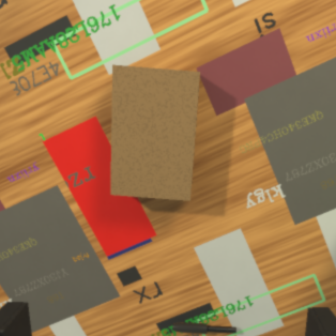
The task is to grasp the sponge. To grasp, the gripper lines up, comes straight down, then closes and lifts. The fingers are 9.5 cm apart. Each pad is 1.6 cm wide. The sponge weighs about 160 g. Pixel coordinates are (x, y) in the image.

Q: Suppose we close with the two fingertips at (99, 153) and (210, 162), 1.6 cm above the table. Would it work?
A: Yes.
